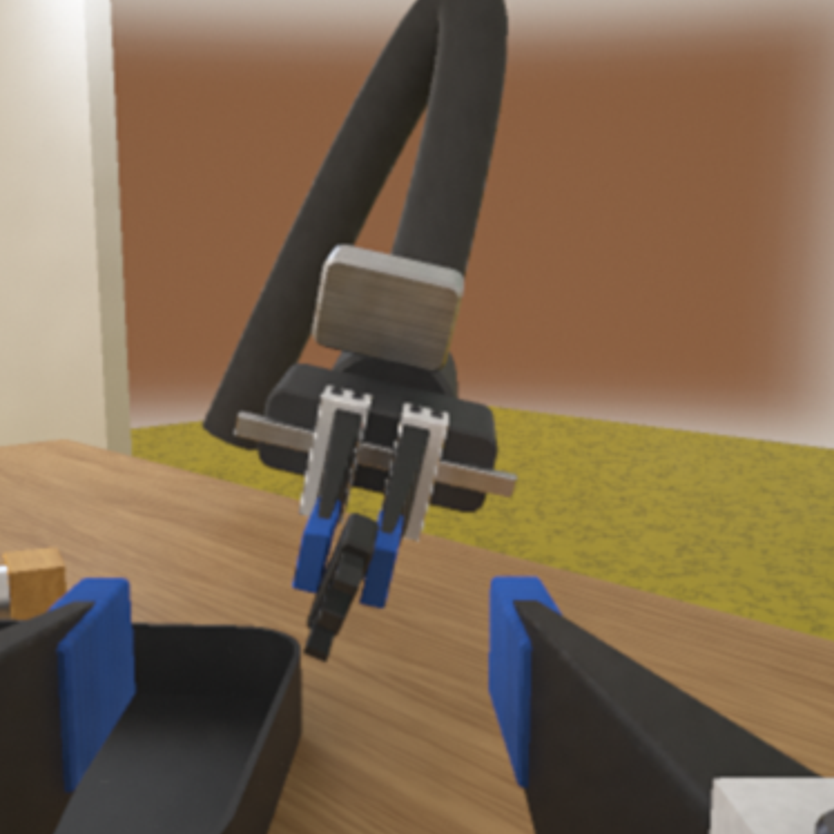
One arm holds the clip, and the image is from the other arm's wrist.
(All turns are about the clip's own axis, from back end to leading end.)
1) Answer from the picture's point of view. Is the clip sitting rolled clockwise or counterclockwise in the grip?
Clockwise
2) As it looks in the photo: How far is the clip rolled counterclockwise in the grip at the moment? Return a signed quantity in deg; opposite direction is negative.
-10.2
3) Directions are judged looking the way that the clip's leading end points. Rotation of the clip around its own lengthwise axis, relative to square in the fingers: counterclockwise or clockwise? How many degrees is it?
Counterclockwise, 10.2°
